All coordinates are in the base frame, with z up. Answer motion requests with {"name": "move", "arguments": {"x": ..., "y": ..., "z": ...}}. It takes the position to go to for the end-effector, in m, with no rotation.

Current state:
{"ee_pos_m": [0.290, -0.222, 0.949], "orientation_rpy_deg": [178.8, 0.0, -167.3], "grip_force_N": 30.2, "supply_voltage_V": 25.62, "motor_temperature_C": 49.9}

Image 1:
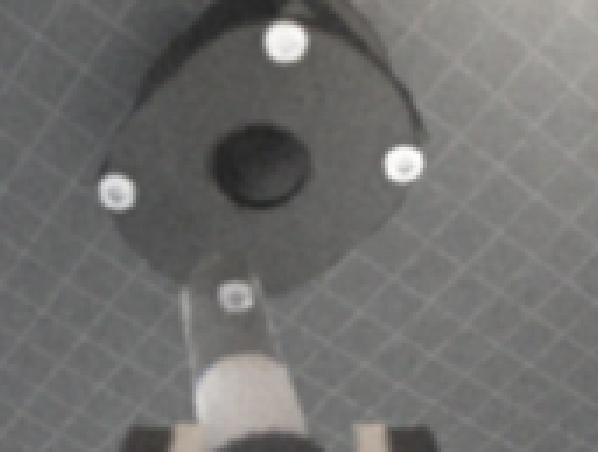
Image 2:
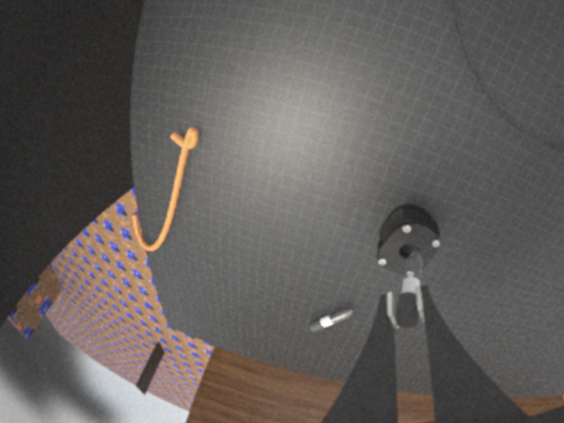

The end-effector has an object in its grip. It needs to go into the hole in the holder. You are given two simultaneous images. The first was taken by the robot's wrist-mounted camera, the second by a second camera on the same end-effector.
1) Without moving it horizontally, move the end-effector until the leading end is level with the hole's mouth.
{"name": "move", "arguments": {"x": 0.290, "y": -0.222, "z": 0.940}}
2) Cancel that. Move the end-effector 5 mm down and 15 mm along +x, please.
{"name": "move", "arguments": {"x": 0.305, "y": -0.222, "z": 0.944}}
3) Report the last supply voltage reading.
25.62 V
